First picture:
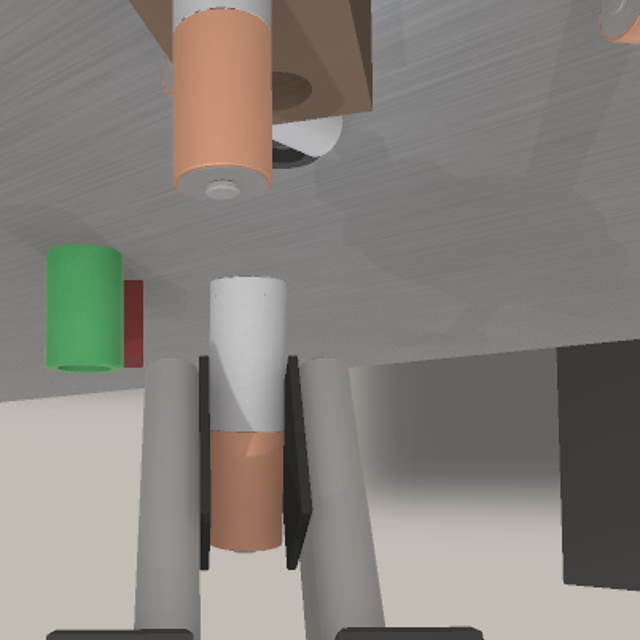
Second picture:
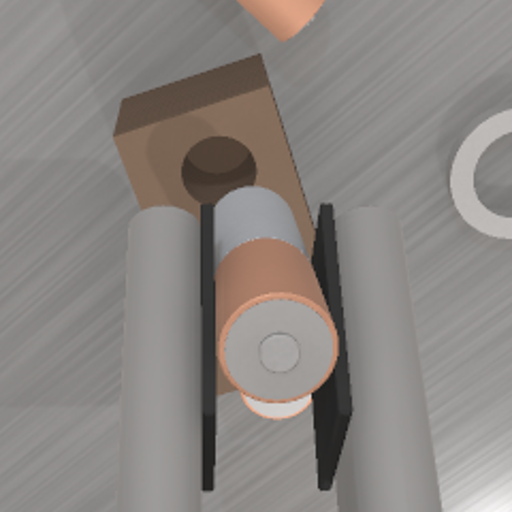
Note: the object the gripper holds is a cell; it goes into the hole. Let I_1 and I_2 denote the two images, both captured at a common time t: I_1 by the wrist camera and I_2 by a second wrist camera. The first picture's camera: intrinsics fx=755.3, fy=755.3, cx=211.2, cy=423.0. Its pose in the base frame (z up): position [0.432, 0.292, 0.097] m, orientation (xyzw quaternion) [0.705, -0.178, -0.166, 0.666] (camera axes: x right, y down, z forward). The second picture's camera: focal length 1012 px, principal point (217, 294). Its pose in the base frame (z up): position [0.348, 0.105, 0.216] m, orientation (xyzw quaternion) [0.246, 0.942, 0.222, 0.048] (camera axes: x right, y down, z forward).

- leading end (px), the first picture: (248, 280)
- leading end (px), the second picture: (251, 228)
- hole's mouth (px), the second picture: (219, 172)
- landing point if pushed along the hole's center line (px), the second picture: (242, 159)

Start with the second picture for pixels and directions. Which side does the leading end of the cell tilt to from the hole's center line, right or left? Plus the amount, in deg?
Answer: left, 1°
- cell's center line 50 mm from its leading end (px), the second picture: (278, 350)
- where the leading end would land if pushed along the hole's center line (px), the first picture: (247, 99)
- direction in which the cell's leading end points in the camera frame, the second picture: [-0.03, -0.35, 0.94]
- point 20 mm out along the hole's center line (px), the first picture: (273, 197)

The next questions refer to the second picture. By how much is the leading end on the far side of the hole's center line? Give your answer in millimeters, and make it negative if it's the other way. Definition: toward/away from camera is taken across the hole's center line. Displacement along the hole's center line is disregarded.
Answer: -2.2

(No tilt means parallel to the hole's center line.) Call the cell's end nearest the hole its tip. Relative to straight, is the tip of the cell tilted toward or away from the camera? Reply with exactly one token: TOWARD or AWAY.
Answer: AWAY

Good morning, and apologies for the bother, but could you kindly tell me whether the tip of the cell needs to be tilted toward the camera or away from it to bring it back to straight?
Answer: Toward
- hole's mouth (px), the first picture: (272, 92)
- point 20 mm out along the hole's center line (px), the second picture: (221, 209)
